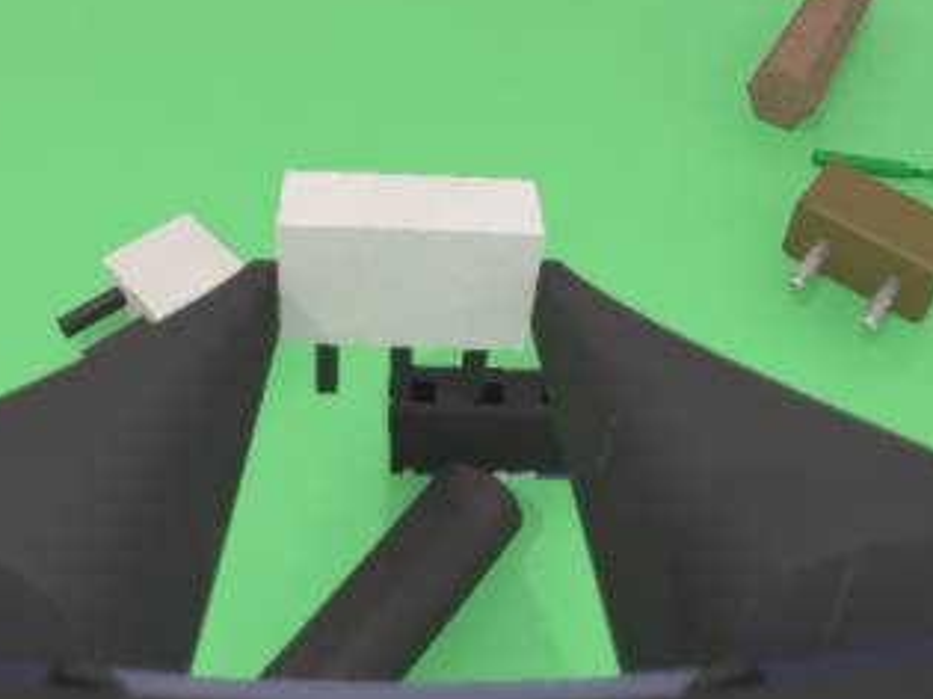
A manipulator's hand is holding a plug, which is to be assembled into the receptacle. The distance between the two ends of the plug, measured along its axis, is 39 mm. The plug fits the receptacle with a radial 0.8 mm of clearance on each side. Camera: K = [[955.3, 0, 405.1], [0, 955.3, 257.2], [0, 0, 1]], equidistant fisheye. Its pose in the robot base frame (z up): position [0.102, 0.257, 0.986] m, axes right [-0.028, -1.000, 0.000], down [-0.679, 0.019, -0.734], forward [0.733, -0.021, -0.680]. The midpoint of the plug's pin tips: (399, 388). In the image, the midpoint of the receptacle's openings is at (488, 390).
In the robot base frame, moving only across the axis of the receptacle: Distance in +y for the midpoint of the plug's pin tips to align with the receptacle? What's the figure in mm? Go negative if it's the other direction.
-16
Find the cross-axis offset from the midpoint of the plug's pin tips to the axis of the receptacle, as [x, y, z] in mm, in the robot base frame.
[5.3, -16.0, 0.0]
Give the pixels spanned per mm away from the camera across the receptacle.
4.3
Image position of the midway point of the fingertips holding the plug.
(405, 282)
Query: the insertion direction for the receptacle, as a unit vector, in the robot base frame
[0.00, 0.00, -1.00]
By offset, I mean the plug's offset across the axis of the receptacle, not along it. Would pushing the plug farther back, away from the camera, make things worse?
No
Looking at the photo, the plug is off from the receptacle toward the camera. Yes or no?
Yes
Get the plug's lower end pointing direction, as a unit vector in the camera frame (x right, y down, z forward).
[-0.05, 0.78, 0.62]
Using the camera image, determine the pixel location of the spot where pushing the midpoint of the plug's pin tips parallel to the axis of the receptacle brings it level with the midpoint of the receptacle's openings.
(399, 416)
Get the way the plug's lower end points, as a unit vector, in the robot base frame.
[-0.07, 0.05, -1.00]
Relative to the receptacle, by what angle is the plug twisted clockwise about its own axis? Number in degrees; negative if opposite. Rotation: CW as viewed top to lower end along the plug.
-3
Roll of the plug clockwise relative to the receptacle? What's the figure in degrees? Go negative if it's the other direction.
-3
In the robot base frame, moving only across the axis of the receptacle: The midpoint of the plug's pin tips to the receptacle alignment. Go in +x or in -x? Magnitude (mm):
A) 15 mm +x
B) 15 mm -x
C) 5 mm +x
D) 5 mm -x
C
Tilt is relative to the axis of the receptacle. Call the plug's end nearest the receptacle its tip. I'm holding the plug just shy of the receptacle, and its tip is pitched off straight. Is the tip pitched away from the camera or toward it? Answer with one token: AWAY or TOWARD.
TOWARD
